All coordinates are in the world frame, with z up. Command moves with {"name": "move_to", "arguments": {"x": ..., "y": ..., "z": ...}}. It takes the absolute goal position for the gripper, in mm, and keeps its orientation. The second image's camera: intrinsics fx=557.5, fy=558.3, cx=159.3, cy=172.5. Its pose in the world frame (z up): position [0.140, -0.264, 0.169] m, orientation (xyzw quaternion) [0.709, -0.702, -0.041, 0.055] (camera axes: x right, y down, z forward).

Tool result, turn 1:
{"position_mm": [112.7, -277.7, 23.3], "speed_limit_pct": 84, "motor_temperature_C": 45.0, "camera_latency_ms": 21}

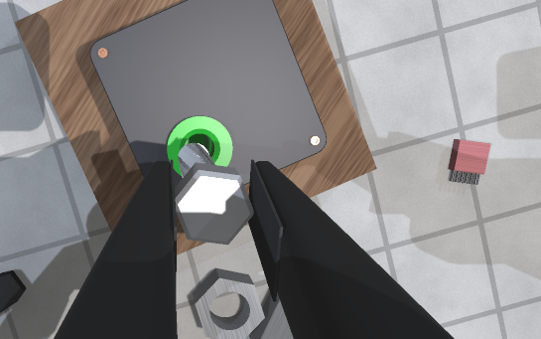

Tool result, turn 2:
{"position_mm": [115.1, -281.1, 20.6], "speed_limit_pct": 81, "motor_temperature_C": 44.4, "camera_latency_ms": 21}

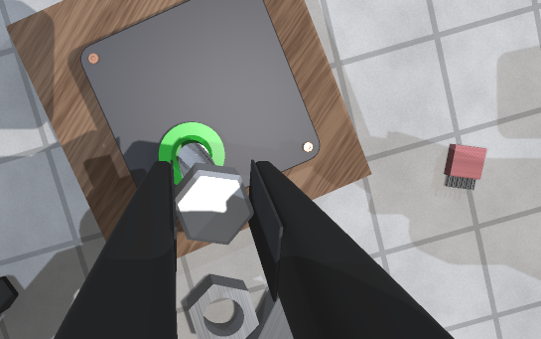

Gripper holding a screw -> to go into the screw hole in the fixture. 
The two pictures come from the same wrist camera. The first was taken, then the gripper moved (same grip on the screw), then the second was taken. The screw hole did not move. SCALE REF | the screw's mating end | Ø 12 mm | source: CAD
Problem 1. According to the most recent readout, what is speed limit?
81%

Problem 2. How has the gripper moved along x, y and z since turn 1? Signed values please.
[2.4, -3.4, -2.7]

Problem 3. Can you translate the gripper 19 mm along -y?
{"name": "move_to", "arguments": {"x": 115.1, "y": -300.1, "z": 20.6}}
